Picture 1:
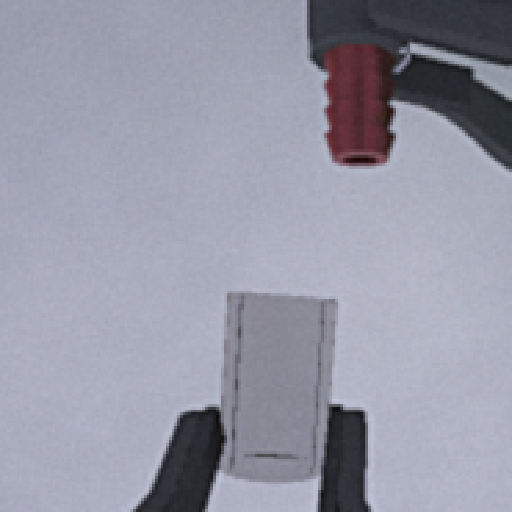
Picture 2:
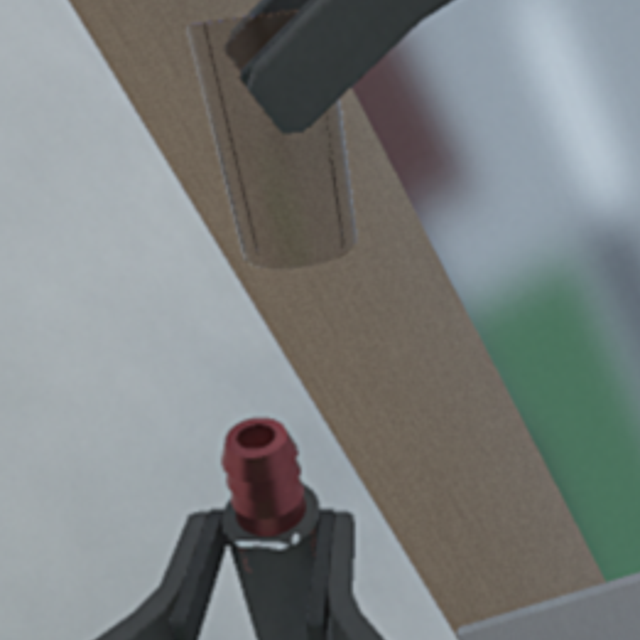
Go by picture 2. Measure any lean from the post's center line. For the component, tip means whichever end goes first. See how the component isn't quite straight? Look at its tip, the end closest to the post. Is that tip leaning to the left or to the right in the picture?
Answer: Right
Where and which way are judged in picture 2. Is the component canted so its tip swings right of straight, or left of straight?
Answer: Right
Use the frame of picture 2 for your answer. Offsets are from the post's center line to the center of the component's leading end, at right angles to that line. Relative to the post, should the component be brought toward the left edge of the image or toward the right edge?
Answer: It should be brought toward the left edge.
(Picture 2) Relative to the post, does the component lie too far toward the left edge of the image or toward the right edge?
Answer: It lies too far toward the right edge.
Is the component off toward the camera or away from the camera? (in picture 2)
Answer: away from the camera
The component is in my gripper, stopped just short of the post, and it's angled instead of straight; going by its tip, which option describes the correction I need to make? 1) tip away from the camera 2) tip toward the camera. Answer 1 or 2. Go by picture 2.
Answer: 1
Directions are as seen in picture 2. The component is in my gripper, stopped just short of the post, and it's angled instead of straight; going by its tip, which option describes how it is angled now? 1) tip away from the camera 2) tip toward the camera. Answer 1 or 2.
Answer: 2
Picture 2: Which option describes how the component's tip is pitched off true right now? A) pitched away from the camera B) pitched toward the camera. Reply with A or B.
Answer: B
